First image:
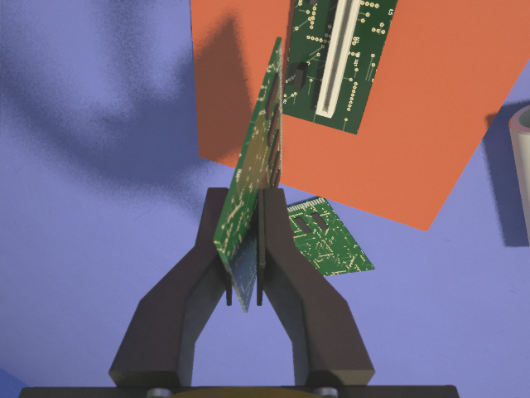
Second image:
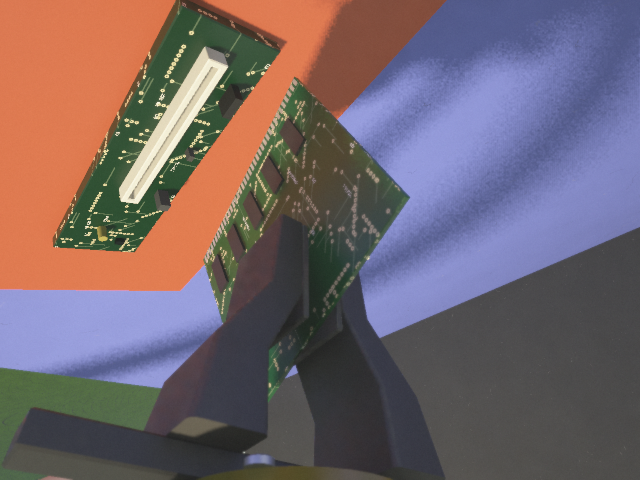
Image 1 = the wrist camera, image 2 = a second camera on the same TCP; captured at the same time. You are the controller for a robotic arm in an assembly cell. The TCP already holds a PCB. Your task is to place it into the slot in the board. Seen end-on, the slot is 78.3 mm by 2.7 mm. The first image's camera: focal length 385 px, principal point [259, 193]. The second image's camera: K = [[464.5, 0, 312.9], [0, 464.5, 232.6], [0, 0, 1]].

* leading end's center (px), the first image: [280, 117]
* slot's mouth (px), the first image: [341, 30]
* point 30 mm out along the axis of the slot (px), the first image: [322, 59]
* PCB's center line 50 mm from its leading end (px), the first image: [250, 230]
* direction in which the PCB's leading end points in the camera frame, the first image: [0.23, -0.86, 0.46]
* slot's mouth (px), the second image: [168, 142]
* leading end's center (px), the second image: [246, 177]
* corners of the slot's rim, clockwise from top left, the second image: [211, 68], [218, 71], [135, 199], [129, 198]
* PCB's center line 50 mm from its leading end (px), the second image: [293, 270]
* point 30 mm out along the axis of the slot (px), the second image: [182, 201]
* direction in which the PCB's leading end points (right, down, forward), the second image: [-0.37, -0.60, 0.71]
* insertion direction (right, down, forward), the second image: [-0.32, -0.83, 0.46]
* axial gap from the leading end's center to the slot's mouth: 36 mm
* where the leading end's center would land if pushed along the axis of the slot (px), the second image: [222, 106]
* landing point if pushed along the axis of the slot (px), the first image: [306, 78]

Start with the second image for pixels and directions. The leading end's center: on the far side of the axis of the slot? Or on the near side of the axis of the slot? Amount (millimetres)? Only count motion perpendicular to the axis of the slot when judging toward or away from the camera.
near side, 13 mm

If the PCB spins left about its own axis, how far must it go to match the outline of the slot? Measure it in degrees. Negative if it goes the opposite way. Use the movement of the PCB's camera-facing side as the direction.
-2

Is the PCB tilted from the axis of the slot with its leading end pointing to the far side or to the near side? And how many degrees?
far side, 19°

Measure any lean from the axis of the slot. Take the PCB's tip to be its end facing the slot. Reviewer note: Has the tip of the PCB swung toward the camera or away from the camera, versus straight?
The tip has swung 19° away from the camera.
